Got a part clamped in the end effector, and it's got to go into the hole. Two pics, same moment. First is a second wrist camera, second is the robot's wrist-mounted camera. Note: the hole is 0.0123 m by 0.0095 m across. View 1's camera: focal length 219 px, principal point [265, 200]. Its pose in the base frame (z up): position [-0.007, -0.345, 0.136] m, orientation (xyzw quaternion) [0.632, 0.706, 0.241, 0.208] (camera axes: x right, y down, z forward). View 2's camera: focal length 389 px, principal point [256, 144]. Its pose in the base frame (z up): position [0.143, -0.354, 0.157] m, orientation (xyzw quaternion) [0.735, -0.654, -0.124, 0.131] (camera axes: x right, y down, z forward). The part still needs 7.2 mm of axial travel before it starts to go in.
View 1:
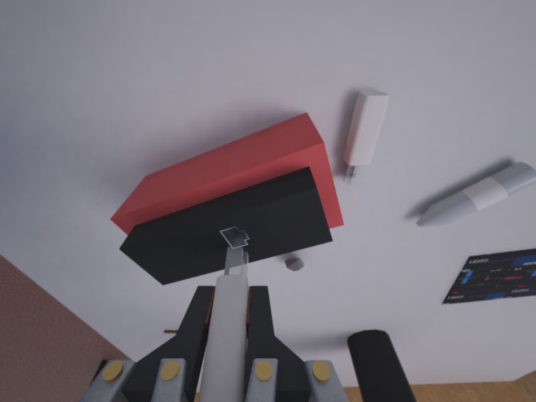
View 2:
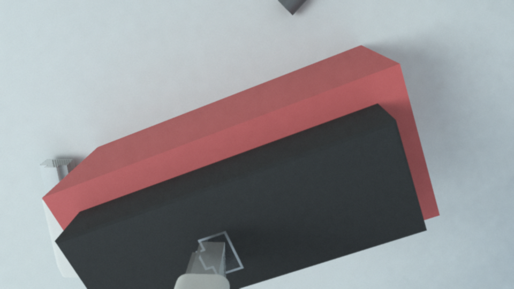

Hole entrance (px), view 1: [234, 238]
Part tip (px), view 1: [236, 254]
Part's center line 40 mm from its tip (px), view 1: [227, 356]
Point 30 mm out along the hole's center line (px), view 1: [226, 297]
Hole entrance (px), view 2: [221, 254]
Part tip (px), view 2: [213, 259]
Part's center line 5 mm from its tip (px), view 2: [210, 271]
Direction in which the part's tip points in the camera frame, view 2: [0.03, -0.33, 0.94]
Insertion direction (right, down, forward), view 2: [0.01, -0.35, 0.94]
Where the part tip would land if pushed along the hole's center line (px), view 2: [216, 244]
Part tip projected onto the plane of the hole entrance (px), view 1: [237, 242]

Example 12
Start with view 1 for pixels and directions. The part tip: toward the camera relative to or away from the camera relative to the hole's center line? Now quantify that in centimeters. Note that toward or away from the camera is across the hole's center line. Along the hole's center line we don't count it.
Away, 0.32 cm

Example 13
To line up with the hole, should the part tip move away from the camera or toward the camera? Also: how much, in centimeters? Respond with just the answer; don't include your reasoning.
Toward, 0.32 cm

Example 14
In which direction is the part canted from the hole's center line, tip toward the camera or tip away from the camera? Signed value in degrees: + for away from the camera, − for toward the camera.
-1.1

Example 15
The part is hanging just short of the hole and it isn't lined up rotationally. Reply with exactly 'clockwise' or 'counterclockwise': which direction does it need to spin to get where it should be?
counterclockwise

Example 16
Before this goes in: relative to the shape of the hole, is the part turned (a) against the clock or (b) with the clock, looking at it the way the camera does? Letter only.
b

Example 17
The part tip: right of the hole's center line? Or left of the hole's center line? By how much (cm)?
Right, 0.19 cm

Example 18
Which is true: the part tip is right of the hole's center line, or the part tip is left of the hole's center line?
Right

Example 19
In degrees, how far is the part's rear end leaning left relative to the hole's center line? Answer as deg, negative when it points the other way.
-1.5

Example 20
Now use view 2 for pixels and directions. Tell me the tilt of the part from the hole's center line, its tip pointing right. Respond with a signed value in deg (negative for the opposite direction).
1.5

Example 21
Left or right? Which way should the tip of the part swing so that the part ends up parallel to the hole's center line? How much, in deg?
Left, 1.5°
